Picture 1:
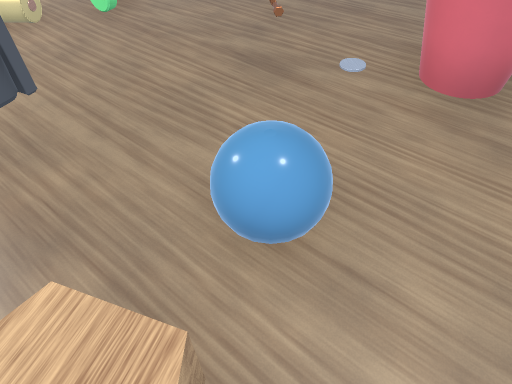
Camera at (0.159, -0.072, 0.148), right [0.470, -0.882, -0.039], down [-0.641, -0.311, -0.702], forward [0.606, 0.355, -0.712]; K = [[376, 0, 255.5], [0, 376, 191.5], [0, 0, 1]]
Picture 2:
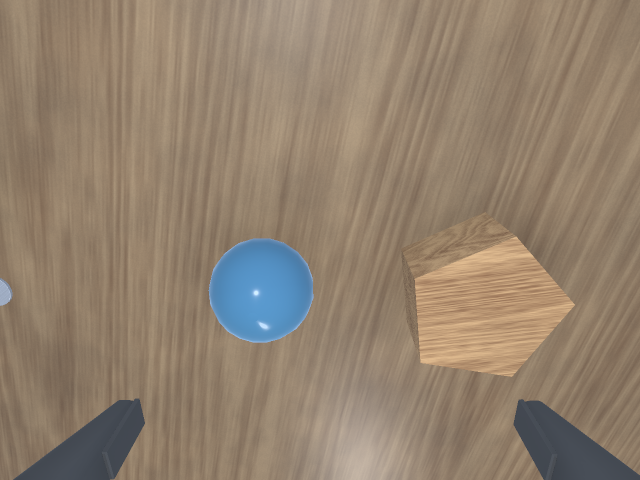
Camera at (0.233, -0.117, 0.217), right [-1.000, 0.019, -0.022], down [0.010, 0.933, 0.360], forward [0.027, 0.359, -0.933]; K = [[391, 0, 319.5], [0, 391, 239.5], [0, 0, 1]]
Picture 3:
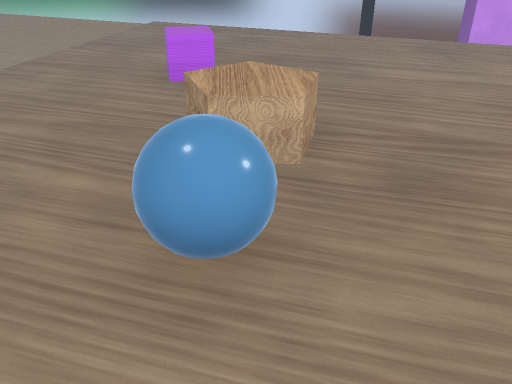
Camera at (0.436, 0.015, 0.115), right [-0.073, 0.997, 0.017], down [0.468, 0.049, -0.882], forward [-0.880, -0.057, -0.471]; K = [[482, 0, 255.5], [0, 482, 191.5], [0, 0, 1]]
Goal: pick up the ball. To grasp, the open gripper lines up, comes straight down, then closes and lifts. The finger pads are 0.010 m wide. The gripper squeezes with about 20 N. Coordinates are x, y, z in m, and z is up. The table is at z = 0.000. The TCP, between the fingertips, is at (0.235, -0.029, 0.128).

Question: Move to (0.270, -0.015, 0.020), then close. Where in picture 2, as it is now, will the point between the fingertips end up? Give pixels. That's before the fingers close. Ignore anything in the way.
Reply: (266, 282)

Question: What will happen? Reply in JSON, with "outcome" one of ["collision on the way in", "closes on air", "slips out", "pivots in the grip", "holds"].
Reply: {"outcome": "holds"}
